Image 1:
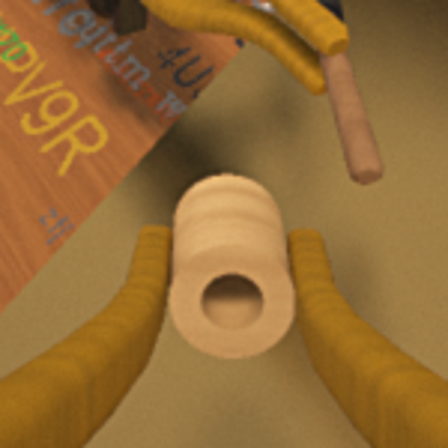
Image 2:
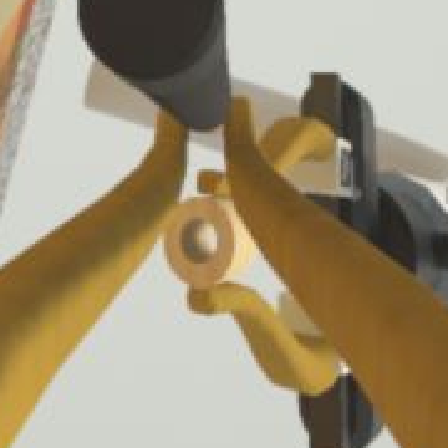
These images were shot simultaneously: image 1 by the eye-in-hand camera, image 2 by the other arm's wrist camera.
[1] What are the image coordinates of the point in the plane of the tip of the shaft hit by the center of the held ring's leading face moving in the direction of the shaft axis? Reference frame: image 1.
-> (225, 186)
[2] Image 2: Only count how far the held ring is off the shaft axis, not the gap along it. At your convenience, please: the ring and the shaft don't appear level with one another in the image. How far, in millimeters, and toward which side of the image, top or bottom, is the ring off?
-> Toward the bottom, 25 mm
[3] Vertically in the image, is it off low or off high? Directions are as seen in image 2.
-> Low
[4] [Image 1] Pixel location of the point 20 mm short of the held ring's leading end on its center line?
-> (232, 302)
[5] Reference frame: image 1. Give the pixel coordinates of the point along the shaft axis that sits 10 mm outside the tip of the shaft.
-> (381, 221)
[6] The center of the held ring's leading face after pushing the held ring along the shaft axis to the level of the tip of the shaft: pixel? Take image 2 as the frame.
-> (195, 244)
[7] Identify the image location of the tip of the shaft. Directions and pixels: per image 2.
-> (212, 120)
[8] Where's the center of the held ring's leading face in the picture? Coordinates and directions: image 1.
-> (227, 223)
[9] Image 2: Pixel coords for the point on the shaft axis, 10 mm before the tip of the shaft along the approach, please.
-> (214, 123)
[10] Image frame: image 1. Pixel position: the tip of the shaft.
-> (368, 176)
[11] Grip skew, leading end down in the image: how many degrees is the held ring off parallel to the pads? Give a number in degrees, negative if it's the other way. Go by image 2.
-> 2
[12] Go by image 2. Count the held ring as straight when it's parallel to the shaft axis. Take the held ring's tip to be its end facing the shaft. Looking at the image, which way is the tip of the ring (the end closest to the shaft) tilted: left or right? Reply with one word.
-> left
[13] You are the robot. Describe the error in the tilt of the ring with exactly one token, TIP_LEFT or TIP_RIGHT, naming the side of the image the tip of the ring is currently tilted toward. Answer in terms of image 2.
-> TIP_LEFT
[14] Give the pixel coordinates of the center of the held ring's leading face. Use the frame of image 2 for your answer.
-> (198, 240)
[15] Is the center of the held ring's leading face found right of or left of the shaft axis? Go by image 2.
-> left
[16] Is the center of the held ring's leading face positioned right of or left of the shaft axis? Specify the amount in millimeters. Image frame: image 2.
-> left, 5 mm
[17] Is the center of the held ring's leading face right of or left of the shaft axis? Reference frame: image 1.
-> left
